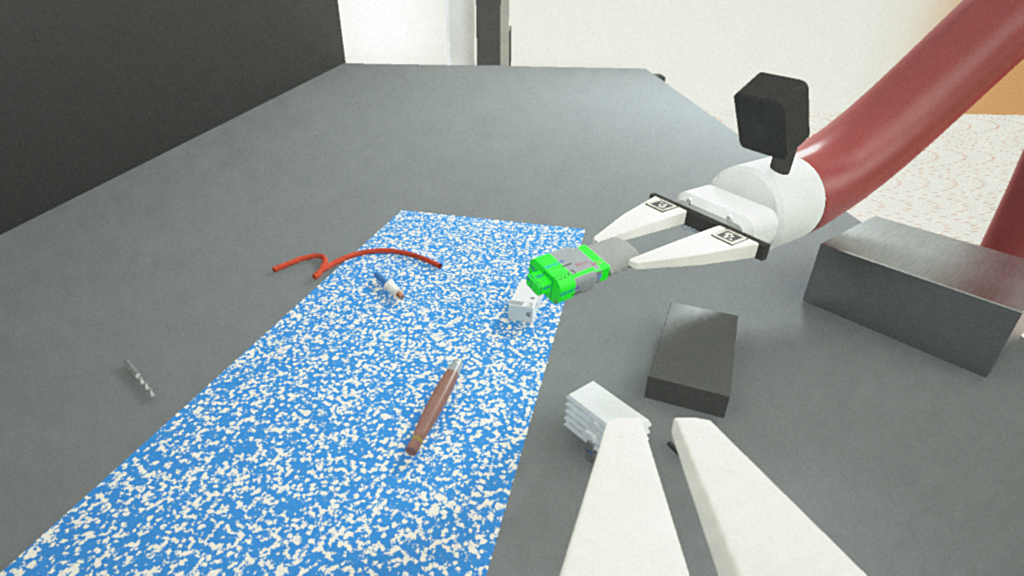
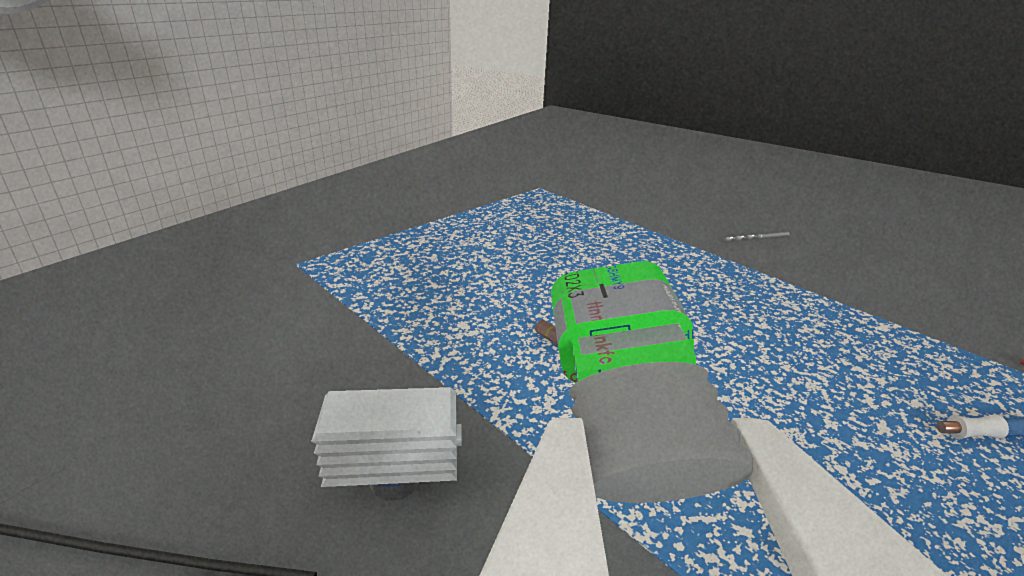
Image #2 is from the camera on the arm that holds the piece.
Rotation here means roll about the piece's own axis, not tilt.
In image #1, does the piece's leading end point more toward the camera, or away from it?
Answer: toward
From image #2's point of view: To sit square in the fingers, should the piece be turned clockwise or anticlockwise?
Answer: clockwise
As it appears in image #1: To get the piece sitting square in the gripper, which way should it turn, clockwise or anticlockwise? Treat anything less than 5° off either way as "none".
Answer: anticlockwise
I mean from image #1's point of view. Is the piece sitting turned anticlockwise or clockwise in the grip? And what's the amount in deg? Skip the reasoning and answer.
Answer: 10° clockwise
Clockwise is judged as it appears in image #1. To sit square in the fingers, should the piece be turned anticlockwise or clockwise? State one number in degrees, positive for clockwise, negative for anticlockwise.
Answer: -10
